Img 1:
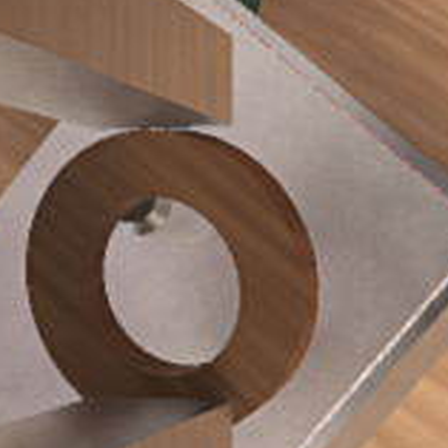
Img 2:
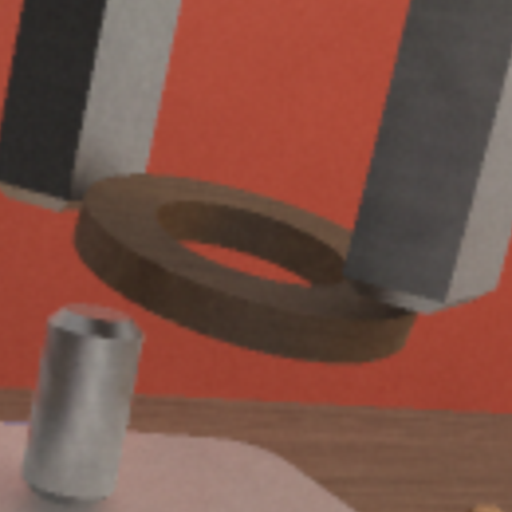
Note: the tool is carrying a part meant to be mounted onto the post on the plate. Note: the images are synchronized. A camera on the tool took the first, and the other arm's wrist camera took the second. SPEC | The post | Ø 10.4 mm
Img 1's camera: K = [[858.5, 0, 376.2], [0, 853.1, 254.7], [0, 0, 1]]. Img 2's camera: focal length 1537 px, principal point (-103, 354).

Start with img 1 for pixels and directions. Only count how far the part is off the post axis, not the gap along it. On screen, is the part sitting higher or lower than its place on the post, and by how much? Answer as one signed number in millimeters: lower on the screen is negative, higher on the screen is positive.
-9.8 mm
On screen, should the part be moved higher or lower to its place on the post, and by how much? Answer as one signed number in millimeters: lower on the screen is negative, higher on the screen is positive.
+9.8 mm
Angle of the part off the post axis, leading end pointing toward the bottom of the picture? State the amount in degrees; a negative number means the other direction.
-11
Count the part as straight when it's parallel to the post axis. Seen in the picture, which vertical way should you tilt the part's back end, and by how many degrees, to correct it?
Up, 11°
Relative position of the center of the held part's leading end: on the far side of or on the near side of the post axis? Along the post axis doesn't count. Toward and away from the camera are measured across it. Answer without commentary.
Near side
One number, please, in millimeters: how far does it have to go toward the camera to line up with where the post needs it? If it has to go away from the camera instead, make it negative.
-10.3 mm
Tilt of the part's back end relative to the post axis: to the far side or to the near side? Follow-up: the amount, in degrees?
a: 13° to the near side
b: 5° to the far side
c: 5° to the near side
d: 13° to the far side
b
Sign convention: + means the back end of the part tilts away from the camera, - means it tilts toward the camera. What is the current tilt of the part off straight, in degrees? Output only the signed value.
+5
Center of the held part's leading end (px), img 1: (179, 280)
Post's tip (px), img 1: (130, 195)
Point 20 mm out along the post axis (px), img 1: (38, 176)
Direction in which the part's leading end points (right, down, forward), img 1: [0.31, -0.15, 0.94]
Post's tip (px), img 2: (98, 312)
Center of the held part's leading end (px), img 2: (237, 283)
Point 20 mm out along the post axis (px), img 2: (131, 124)
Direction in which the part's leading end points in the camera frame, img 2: [-0.22, 0.88, 0.42]
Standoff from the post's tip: 5.0 mm
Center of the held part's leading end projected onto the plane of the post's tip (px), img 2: (228, 329)
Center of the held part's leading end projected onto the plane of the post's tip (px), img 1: (196, 280)
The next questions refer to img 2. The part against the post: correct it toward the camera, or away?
toward the camera
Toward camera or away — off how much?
3.7 mm away from the camera.
